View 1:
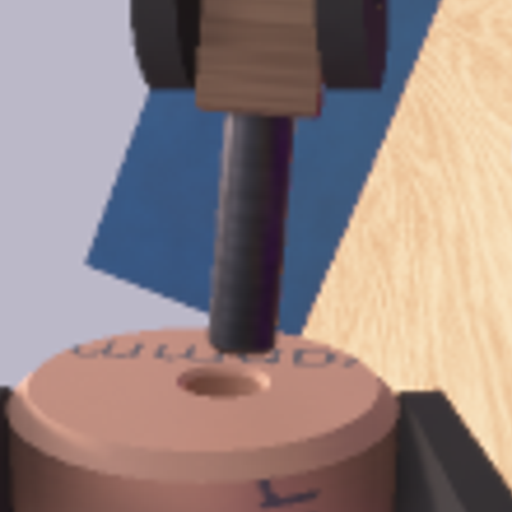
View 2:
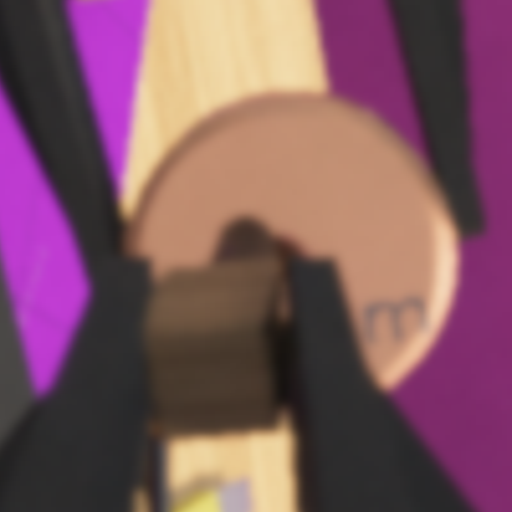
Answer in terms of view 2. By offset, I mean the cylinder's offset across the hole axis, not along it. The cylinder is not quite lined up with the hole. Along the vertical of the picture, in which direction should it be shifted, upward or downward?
Downward
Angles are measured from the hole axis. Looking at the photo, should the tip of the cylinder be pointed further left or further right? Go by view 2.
It should be pointed further left.
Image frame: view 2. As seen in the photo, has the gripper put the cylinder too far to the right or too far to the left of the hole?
It has put it too far to the left.
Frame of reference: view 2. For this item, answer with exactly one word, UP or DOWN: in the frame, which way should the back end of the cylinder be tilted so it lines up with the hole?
UP
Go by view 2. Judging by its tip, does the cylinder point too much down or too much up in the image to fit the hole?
up
